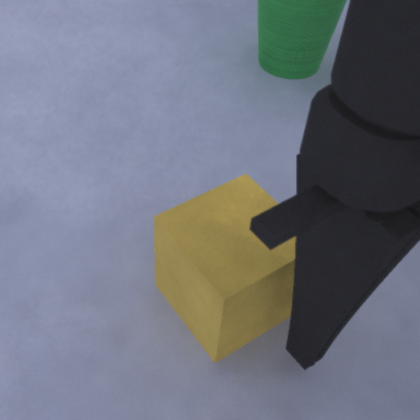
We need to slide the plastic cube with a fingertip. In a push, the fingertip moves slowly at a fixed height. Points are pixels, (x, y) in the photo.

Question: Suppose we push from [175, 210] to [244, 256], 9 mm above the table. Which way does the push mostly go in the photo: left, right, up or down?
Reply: right

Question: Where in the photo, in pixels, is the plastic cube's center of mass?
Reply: [230, 266]

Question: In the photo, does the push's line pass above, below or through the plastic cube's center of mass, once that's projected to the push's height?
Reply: Above it

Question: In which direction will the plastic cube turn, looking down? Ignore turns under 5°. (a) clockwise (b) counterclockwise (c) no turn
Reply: a
